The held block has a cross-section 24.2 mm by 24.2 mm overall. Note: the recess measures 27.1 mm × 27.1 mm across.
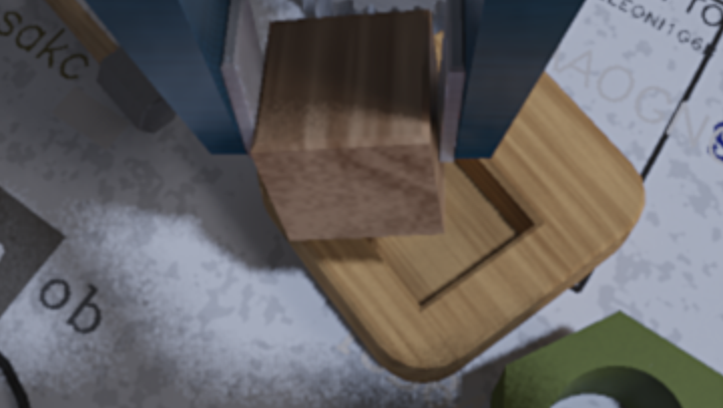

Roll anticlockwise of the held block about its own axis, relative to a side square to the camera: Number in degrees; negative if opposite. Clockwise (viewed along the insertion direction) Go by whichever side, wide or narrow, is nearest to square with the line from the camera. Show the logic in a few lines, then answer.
Across its bottom, its midline runs from (303, 178) to (439, 171)
Square to the camera, that would run from (303, 193) to (436, 156)
So it's rolled about 15° clockwise
Answer: -15

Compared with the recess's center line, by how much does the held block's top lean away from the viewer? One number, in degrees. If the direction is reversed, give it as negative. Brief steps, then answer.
Bottom at (370, 175)
20 mm back along its center line: (349, 98)
If it were straight, that would be at (370, 110)
The difference has a component of 11.8 px away from the viewer
At about 5.97 px/mm, that's 11.8 / 5.97 = 2.0 mm
Its top leans asin(2.0 / 20) = 6° that way, so its bottom points toward the viewer
Answer: 6

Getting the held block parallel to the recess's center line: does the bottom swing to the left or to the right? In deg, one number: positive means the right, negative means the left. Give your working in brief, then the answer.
Bottom at (370, 175)
20 mm back along its center line: (349, 98)
If it were straight, that would be at (370, 110)
The difference has a component of 22.8 px to the left
At about 6.98 px/mm, that's 22.8 / 6.98 = 3.3 mm
Its top leans asin(3.3 / 20) = 9° that way, so its bottom points to the right
Answer: -9

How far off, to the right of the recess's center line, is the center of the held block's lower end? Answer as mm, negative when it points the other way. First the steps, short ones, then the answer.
Bottom at (370, 175), recess at (434, 207)
Gap along the axis ≈ 21.4 mm
Pushed straight in, it lands at (370, 228)
Its miss has a component of 62.7 px to the left
Scale that way ≈ 5.46 px/mm
Offset = 62.7 / 5.46 = 11.5 mm
Answer: -11.5

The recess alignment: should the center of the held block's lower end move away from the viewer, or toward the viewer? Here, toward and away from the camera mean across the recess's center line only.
Away

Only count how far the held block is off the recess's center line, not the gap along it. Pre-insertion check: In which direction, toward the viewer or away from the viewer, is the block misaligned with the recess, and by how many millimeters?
Toward the viewer, 5.4 mm

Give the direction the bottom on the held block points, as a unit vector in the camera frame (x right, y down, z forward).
[0.14, 0.56, 0.82]

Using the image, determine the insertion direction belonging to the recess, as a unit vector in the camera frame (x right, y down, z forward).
[-0.01, 0.47, 0.88]

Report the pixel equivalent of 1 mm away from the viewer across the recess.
4.9

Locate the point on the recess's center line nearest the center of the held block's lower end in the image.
(443, 151)
